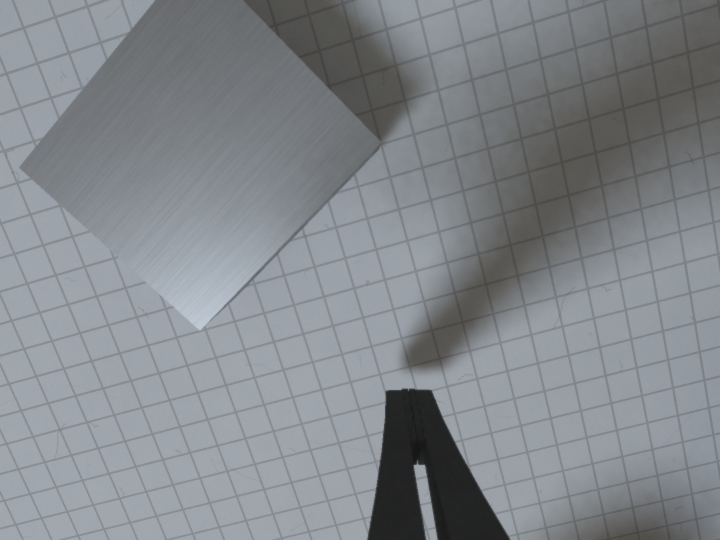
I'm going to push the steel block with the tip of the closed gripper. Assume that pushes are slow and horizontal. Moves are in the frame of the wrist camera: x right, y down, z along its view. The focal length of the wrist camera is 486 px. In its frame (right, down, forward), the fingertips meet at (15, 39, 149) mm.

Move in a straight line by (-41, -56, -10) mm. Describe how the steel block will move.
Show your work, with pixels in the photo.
The push goes from (408, 397) to (269, 213).
In the photo, it goes mostly up.
The center of mass is at (220, 157). Projected to the push's height, it's at (225, 158).
The push's line passes through the center of mass.
Pushing up, through the center of mass, slides it with almost no turn.
Answer: It slides along with almost no turn.

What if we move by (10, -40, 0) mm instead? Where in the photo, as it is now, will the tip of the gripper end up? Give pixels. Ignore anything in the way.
(439, 268)

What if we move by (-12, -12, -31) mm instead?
(373, 380)
